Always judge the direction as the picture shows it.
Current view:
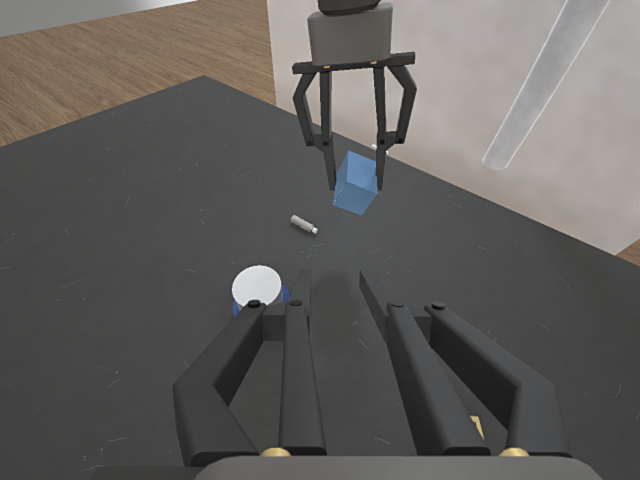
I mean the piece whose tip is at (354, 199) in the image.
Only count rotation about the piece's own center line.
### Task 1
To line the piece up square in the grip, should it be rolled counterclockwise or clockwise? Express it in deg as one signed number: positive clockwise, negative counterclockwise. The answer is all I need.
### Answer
-28
